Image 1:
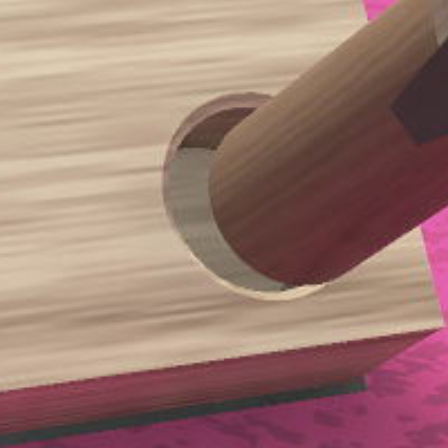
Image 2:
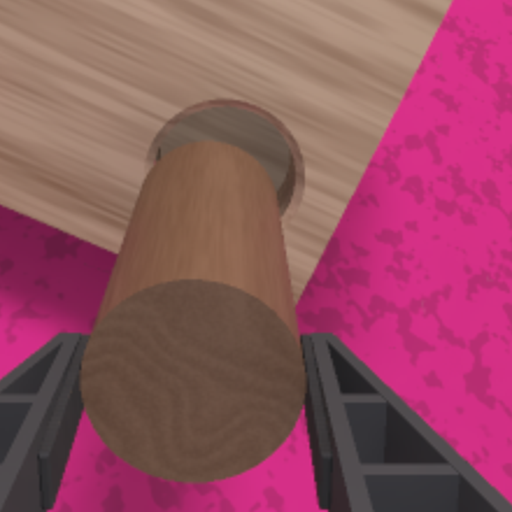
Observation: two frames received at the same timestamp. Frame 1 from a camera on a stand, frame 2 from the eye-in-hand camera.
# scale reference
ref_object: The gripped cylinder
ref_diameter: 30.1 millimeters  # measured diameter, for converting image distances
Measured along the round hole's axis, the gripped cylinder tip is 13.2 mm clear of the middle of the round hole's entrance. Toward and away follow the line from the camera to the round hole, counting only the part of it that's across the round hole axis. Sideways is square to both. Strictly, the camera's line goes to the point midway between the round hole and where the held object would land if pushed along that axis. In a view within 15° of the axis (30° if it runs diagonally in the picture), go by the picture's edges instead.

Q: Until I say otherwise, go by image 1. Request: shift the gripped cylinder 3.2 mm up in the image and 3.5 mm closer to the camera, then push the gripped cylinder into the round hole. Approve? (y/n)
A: No. That move goes the wrong way. Move the gripped cylinder 3.2 mm up in the image and 3.5 mm farther from the camera. Then slide it straight in.
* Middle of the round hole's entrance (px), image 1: (262, 195)
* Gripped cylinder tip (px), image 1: (292, 198)
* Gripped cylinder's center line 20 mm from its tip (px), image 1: (345, 160)
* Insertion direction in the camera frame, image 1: [-0.44, 0.28, 0.85]
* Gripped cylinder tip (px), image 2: (208, 209)
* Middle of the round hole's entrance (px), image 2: (224, 179)
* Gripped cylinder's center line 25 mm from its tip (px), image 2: (204, 248)
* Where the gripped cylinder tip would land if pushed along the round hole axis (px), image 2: (209, 193)
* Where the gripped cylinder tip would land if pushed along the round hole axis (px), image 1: (259, 221)
